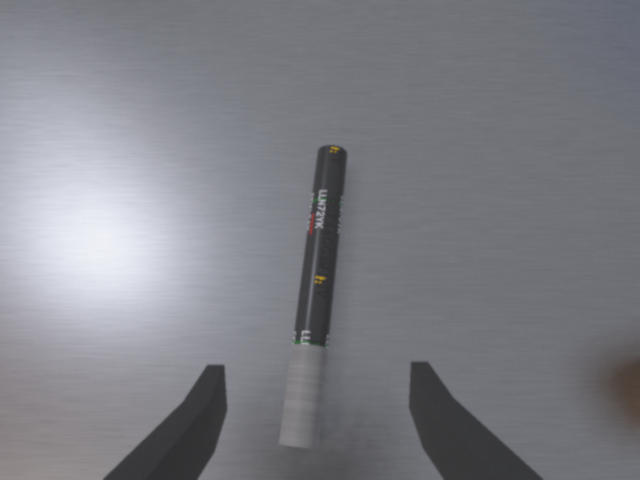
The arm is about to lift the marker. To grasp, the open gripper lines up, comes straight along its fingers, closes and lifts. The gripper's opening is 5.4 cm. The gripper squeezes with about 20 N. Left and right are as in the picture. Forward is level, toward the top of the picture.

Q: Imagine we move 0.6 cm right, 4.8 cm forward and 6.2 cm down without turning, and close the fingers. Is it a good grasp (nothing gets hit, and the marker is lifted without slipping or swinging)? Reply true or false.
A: true

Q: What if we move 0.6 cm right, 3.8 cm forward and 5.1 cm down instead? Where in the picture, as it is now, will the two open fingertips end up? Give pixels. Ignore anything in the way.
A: (268, 300) and (393, 298)

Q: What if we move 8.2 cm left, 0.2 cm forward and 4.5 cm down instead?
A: (36, 387) and (176, 385)
